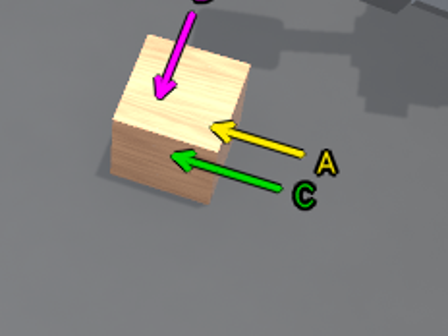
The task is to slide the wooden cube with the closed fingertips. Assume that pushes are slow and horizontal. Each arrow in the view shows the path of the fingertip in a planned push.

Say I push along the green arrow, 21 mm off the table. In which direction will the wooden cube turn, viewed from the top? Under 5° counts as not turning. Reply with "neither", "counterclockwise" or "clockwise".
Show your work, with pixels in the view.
The push goes from (278, 188) to (175, 156).
In the view, it goes mostly left.
The center of mass is at (178, 120). Projected to the push's height, it's at (178, 126).
The push's line passes below the center of mass.
Pushing left, below the center of mass, turns it clockwise.
Answer: clockwise
